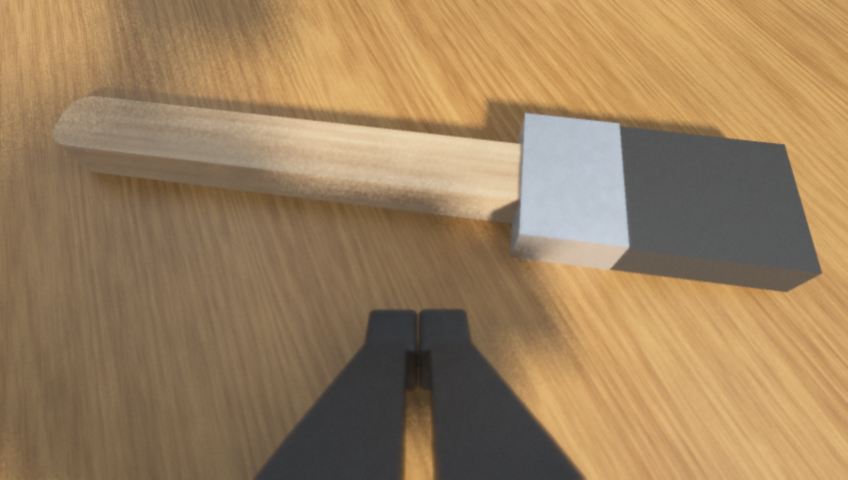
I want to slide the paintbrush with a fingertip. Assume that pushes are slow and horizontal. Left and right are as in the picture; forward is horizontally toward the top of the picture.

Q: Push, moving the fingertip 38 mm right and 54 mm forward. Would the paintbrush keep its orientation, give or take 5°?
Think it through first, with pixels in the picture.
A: The push goes from (418, 328) to (553, 141).
In the picture, it goes mostly up.
The center of mass is at (479, 179). Projected to the push's height, it's at (480, 173).
The push's line passes right of the center of mass.
Pushing up, right of the center of mass, turns it counterclockwise.
Answer: No.

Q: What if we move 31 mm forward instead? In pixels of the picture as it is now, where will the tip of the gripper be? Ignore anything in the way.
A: (418, 211)

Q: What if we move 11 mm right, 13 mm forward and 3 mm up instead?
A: (467, 271)
